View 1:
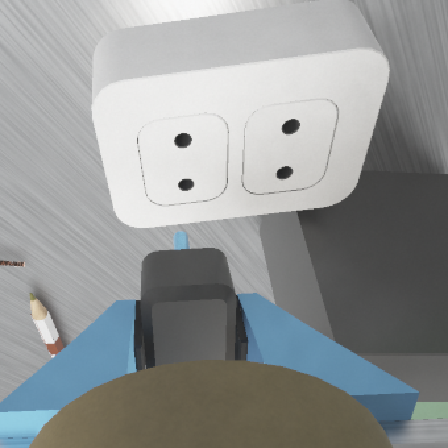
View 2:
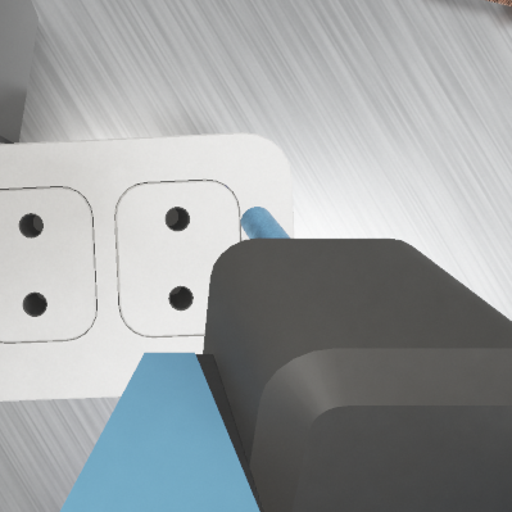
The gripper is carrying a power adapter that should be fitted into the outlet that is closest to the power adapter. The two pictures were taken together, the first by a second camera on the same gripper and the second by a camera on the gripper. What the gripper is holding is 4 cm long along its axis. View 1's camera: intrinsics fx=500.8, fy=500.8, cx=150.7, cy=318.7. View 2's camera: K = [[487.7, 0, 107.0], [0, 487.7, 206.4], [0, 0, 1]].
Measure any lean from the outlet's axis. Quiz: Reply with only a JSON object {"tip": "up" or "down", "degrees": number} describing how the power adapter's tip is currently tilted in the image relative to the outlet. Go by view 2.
{"tip": "up", "degrees": 21}
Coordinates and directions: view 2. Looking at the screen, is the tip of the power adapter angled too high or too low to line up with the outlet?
Too high
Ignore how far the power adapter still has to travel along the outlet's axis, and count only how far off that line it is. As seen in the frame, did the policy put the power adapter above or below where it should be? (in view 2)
Above
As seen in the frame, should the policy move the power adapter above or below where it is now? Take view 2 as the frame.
Below
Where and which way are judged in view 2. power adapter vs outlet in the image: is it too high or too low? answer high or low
high
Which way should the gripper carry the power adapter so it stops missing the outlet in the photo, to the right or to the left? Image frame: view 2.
It should carry it to the left.
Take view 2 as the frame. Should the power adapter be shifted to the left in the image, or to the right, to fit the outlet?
It should be shifted to the left.
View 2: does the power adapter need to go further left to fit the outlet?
yes
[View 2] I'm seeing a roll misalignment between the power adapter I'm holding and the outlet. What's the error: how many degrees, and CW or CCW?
3° CW
